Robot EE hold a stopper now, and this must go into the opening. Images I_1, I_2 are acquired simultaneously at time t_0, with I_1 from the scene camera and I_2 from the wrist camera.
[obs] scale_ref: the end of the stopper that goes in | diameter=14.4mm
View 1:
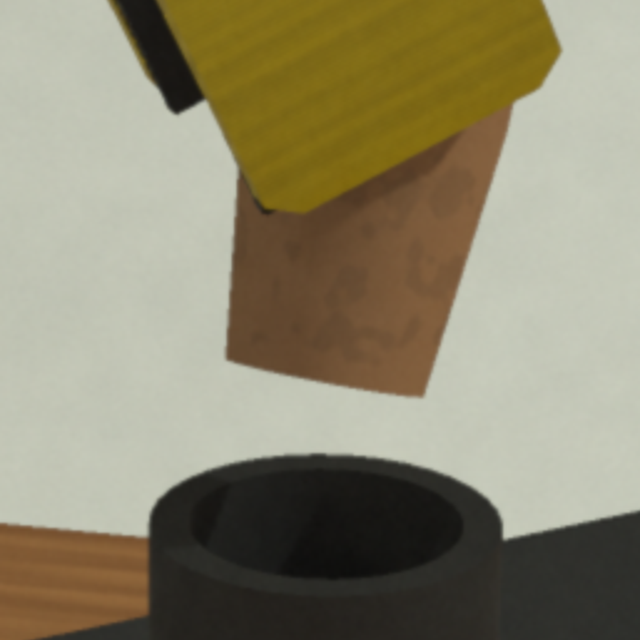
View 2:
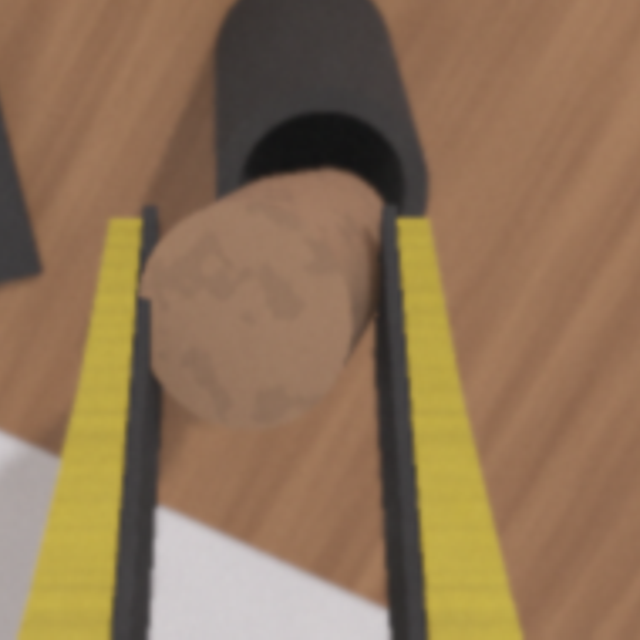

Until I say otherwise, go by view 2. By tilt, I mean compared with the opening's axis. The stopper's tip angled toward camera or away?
away

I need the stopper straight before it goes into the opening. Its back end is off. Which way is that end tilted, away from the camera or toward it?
Toward the camera.

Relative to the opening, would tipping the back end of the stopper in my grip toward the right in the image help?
Yes

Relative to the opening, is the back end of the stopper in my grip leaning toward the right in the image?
No
